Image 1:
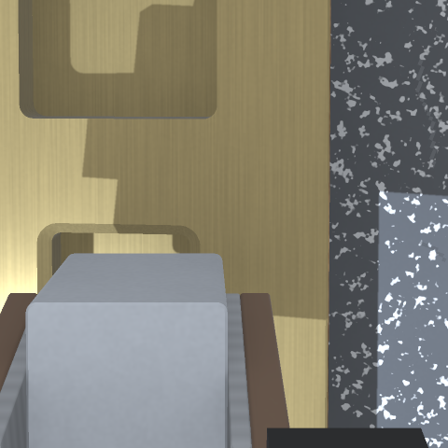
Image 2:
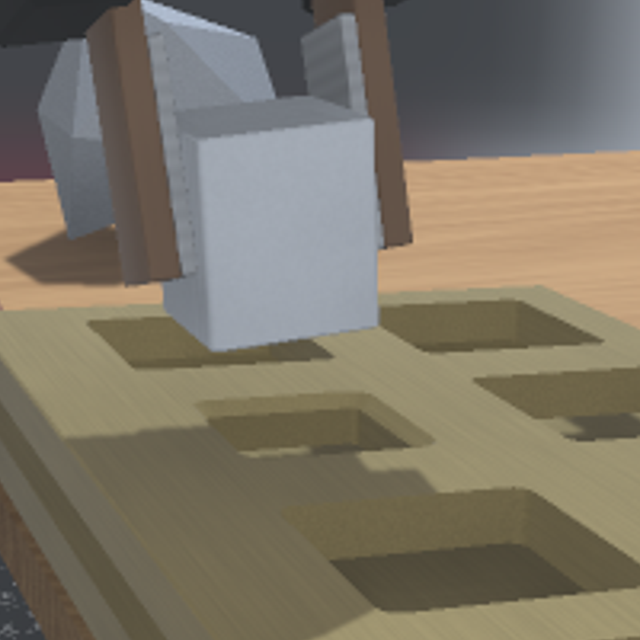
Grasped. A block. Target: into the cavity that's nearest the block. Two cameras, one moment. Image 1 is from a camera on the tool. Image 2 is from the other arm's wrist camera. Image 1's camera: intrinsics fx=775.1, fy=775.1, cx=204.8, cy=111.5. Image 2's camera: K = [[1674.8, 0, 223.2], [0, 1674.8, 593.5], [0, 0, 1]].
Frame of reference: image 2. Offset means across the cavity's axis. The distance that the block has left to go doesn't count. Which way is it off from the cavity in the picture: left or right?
Left

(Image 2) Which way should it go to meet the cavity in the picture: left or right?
Right

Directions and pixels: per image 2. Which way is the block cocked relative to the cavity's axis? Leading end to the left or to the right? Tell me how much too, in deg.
Right, 5°

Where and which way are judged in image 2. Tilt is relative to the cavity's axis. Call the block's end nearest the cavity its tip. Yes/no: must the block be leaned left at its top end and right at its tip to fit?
no

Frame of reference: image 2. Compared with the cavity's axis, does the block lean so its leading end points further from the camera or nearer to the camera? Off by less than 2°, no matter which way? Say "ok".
Further

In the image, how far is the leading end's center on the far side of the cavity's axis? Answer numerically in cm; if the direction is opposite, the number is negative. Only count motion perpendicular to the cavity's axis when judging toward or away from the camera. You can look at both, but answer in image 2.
-0.4

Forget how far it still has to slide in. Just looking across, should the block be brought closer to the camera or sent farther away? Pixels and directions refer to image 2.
farther away
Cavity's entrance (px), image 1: (118, 306)
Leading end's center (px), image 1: (144, 330)
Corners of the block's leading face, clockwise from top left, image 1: (66, 253), (222, 253), (222, 406), (67, 406)
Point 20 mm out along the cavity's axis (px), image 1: (88, 347)
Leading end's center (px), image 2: (268, 318)
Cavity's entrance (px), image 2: (311, 422)
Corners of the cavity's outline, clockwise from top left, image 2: (203, 404), (358, 394), (425, 442), (257, 454)
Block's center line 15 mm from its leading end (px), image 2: (262, 206)
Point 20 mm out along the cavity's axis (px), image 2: (317, 279)
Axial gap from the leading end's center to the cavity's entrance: 1.5 cm
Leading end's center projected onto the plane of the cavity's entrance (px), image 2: (264, 428)
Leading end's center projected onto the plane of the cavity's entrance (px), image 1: (160, 300)

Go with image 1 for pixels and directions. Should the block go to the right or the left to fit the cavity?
It should go to the left.

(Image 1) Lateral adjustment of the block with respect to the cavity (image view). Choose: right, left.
Left

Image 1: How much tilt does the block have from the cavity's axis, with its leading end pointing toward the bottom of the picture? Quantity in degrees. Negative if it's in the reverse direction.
1
